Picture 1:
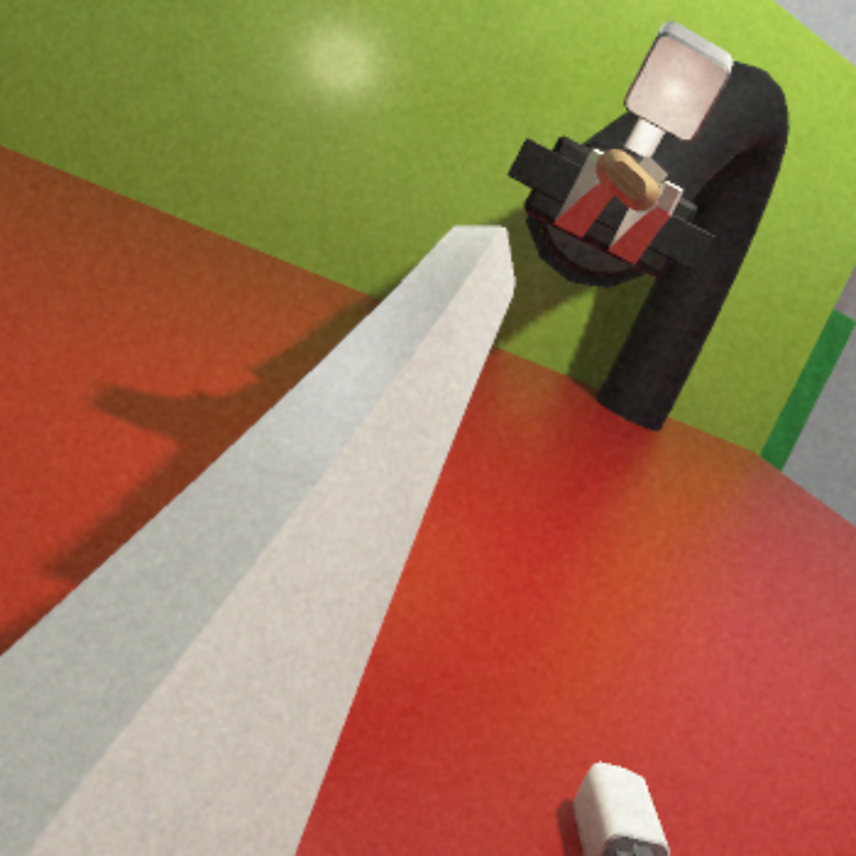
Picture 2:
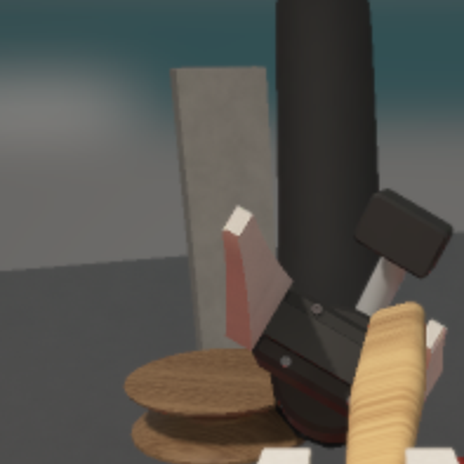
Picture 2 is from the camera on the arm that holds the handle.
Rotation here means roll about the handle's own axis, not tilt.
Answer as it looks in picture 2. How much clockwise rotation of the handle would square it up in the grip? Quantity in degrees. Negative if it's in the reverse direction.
16
